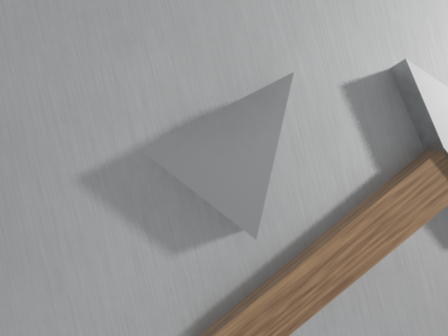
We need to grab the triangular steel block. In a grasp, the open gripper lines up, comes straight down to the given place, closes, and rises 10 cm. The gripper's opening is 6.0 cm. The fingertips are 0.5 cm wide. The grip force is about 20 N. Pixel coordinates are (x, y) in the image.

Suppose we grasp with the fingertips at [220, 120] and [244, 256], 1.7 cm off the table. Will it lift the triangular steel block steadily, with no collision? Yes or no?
No
